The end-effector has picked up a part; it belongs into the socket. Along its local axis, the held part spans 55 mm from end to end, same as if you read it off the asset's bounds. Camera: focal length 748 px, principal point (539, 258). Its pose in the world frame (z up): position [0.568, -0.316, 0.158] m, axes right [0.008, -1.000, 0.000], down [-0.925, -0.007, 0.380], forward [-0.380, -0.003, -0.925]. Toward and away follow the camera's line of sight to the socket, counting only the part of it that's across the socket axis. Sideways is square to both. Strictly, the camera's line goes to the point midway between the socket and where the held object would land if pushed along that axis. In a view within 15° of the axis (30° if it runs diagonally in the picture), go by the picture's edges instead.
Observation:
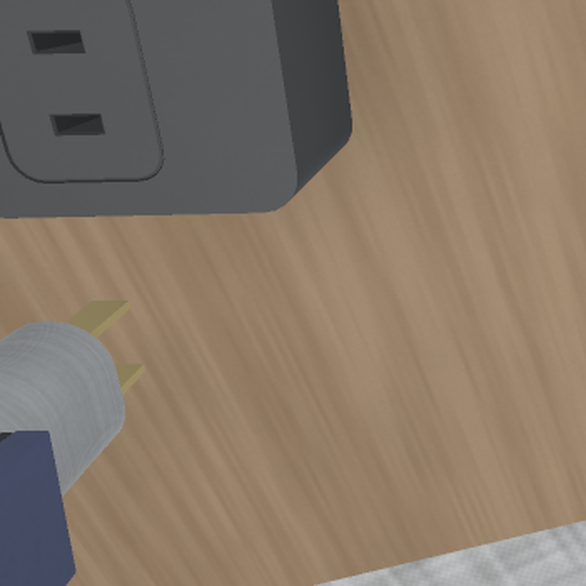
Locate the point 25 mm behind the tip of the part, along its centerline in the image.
(33, 415)
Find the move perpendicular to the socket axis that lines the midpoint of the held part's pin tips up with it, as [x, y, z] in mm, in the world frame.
[44.2, -0.6, 0.0]
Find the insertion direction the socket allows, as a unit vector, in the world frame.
[0.00, 0.00, -1.00]
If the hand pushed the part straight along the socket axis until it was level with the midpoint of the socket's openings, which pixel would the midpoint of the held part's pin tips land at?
(121, 334)
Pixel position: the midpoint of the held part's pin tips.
(120, 335)
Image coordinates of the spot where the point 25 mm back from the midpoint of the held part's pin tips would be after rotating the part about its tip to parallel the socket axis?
(33, 415)
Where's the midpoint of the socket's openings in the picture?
(67, 84)
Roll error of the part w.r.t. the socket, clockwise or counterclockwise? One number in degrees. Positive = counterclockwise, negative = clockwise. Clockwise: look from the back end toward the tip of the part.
-1
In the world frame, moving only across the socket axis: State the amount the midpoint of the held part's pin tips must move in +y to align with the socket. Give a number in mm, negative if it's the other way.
-0.6
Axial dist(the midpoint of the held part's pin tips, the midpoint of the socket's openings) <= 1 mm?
Yes
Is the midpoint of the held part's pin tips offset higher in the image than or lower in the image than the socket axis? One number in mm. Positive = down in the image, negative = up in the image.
38.2
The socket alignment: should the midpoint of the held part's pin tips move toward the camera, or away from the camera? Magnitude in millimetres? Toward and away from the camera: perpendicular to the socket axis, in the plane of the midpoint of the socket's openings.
Toward, 22.3 mm
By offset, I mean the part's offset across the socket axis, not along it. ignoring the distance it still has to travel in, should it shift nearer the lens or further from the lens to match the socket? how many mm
nearer the lens, 22.3 mm
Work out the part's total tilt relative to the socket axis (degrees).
0°
